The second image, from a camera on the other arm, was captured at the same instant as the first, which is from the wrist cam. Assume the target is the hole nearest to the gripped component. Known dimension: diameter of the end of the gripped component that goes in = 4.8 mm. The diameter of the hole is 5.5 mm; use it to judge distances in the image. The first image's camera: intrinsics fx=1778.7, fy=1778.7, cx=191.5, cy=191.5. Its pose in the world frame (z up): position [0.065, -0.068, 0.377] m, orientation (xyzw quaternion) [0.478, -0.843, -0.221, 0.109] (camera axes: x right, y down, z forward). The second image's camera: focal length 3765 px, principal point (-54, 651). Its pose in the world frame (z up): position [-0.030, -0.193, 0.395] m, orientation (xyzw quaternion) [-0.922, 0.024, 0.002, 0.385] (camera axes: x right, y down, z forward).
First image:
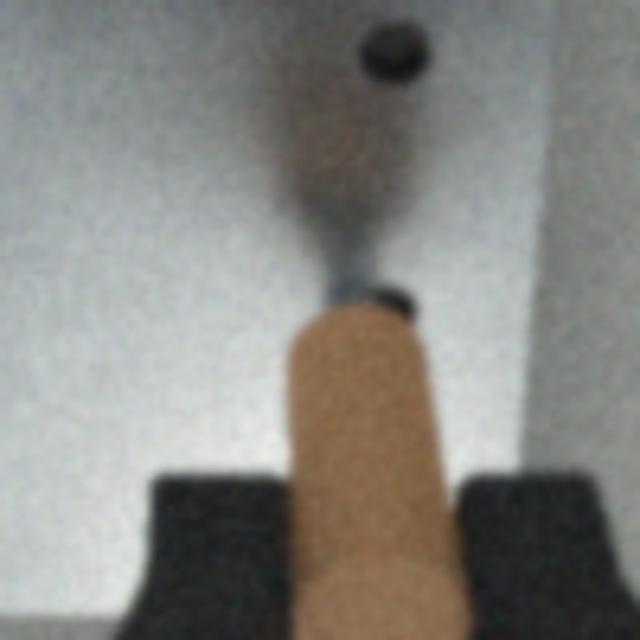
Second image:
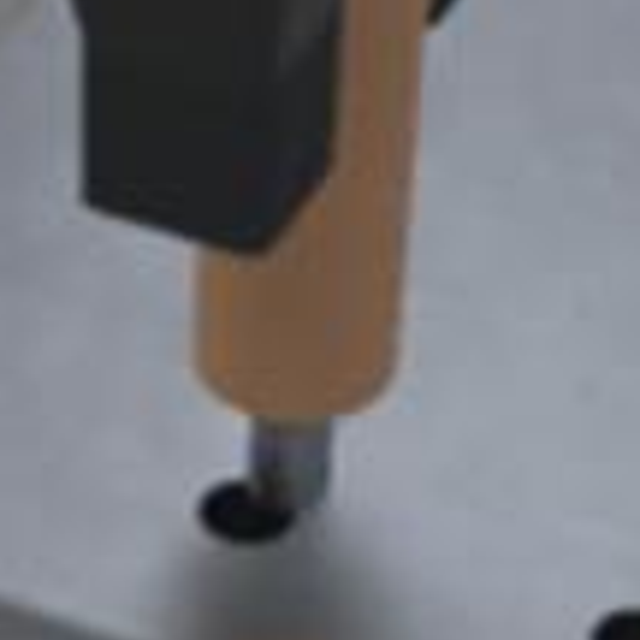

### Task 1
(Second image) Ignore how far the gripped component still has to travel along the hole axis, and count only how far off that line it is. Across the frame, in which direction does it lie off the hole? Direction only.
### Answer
right

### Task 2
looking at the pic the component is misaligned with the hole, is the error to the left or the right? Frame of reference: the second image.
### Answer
to the right

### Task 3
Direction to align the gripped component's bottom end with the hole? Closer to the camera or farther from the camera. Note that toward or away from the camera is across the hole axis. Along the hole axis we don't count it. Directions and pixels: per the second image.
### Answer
Closer

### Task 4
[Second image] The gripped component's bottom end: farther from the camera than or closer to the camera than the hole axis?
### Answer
Farther
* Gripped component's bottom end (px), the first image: (350, 301)
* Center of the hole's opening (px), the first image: (384, 312)
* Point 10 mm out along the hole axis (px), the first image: (393, 380)
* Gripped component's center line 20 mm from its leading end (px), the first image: (364, 446)
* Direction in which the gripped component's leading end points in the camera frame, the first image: [0.03, -0.48, 0.88]
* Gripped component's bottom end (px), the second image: (287, 484)
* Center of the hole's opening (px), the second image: (246, 511)
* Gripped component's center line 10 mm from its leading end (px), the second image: (295, 349)
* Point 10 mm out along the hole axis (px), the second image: (253, 375)
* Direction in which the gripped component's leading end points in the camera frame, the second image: [0.02, 0.71, 0.70]
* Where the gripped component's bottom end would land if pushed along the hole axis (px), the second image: (287, 486)
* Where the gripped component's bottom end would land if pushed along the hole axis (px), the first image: (350, 300)

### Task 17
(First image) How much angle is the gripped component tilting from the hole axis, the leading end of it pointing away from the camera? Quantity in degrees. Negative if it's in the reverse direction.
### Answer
0.0

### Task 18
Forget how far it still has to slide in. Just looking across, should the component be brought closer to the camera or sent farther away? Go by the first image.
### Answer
farther away
